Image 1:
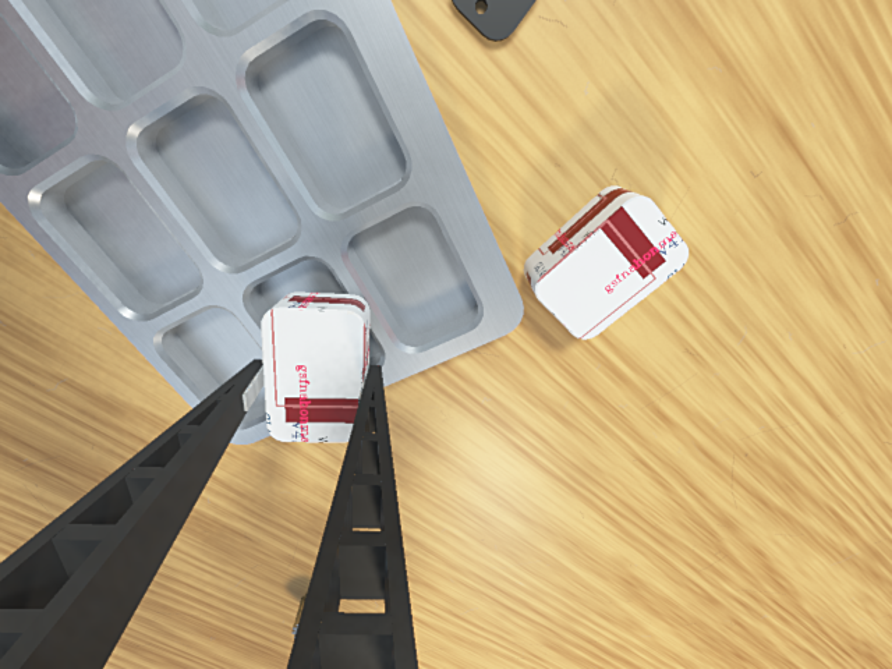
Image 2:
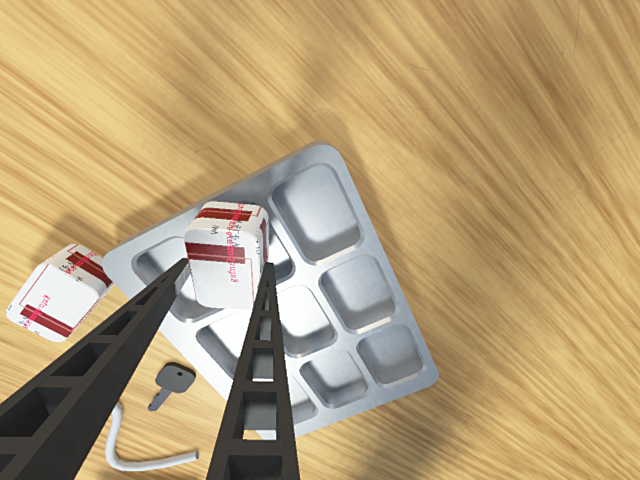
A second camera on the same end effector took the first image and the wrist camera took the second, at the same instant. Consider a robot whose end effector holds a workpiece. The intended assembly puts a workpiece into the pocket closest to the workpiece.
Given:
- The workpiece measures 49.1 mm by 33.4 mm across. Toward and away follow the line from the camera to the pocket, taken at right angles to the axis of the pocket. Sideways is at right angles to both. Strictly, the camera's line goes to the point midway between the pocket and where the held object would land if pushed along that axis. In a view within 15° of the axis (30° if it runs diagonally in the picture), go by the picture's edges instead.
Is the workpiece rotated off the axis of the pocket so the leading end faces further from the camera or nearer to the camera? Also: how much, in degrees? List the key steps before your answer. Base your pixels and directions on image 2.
Leading end at x=238, y=243
20 mm back along its center line: x=227, y=266
If it were straight, that would be at x=231, y=261
The difference has a component of 6.6 px further from the camera
At about 1.78 px/mm, that's 6.6 / 1.78 = 3.7 mm
Its back end leans asin(3.7 / 20) = 11° that way, so its leading end points nearer to the camera
Answer: Nearer, 11°
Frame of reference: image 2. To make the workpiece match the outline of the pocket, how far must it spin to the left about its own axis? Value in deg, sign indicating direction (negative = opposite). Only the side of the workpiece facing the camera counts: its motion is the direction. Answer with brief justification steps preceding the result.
Across its leading end, its midline runs from x=208, y=240 to x=267, y=245
Matched to the pocket, that would run from x=214, y=252 to x=263, y=232
So it's rolled about 31° to the right
Answer: 31
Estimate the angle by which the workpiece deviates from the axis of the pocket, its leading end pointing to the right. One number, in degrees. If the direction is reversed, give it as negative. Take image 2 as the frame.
2
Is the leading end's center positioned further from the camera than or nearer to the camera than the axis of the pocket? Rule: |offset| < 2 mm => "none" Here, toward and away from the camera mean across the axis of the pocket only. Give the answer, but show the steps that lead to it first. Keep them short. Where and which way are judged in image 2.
Image 2: leading end at x=238, y=243, pocket at x=248, y=251
Image 1: leading end at x=326, y=353, pocket at x=316, y=330
Let g be the gap along the axis, d the offset away from image 2's camera, and s the offset to the right in image 2
s ≈ -6.9 mm
In image 2 it looks -2.9 mm out along the axis: 0.48 g + 0.88 d + 0.04 s = -2.9
In image 1 it looks 6.3 mm out along the axis: 0.51 g - 0.85 d + 0.16 s = 6.3
Solving: g = 5.0 mm, d = -5.7 mm
Answer: Nearer
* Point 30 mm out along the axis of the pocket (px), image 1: x=293, y=369
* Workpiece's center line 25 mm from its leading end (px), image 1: x=314, y=379
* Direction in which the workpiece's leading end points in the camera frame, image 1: [-0.11, -0.30, 0.95]
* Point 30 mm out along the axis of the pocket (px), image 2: x=239, y=280
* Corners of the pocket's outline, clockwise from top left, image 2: x=195, y=228, x=251, y=199, x=297, y=272, x=245, y=296
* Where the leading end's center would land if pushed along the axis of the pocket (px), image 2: x=239, y=239
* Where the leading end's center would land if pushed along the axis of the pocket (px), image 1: x=329, y=347
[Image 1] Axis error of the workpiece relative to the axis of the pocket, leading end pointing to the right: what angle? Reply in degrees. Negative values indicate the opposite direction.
0
